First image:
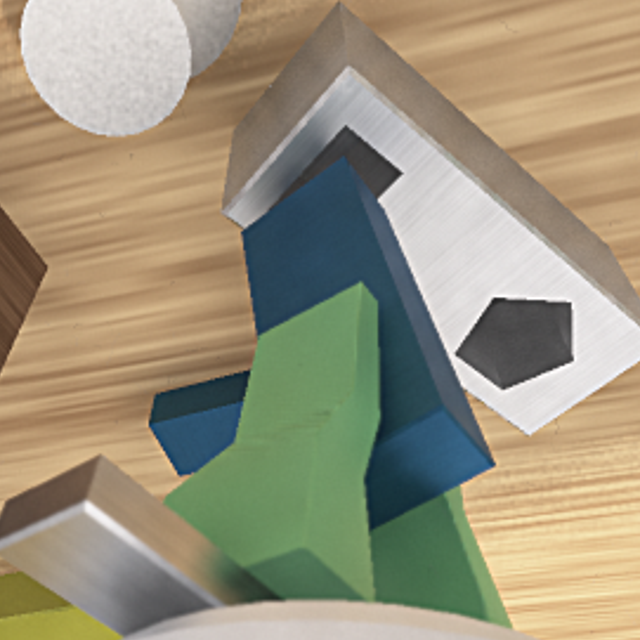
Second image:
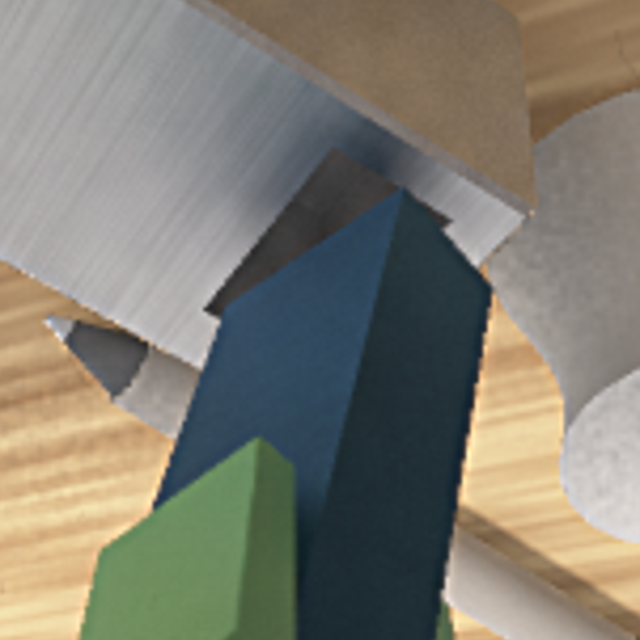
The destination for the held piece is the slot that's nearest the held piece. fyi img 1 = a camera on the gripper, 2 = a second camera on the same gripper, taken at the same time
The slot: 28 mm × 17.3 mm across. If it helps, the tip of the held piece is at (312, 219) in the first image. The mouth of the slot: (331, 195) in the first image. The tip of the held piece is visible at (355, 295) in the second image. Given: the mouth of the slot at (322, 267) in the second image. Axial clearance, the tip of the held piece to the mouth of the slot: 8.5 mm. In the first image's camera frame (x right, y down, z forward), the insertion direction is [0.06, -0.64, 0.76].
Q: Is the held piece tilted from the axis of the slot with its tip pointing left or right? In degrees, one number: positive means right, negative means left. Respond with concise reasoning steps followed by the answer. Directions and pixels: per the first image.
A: Tip at (312, 219)
50 mm back along its center line: (354, 364)
If it were straight, that would be at (317, 361)
The difference has a component of 37.4 px right
At about 5.89 px/mm, that's 37.4 / 5.89 = 6.3 mm
Its rear end leans asin(6.3 / 50) = 7° that way, so its tip points left
So: -7

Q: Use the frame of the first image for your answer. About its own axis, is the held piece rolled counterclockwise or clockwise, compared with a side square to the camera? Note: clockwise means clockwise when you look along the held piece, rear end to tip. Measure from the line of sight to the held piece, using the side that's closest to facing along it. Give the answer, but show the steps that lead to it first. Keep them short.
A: Across its tip, its midline runs from (264, 253) to (362, 184)
Square to the camera, that would run from (255, 237) to (370, 201)
So it's rolled about 20° counterclockwise
So: counterclockwise

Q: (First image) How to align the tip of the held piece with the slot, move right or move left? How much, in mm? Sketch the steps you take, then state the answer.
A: Tip at (312, 219), slot at (331, 195)
Gap along the axis ≈ 8.5 mm
Pushed straight in, it lands at (311, 201)
Its miss has a component of 19.7 px left
Scale that way ≈ 4.45 px/mm
Offset = 19.7 / 4.45 = 4.4 mm
So: right, 4.4 mm

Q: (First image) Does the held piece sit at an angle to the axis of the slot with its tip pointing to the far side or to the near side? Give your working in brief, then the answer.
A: If it were straight, the held piece would be seen about 28° from end-on
It's seen about 31° from end-on
Its rear end leans 31 - 28 = 3° to the far side, so its tip points to the near side
So: near side

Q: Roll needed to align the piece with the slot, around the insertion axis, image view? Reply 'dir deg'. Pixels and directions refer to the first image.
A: ccw 14

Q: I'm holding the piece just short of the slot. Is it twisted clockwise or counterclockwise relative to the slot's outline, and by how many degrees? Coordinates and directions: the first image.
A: Clockwise, 14 degrees.

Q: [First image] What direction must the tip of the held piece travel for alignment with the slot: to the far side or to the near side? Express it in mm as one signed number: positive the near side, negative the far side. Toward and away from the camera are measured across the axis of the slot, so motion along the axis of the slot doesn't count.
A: 1.2
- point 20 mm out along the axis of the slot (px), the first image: (334, 239)
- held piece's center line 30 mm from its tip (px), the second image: (310, 459)
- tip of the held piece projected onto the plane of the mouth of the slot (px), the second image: (357, 253)
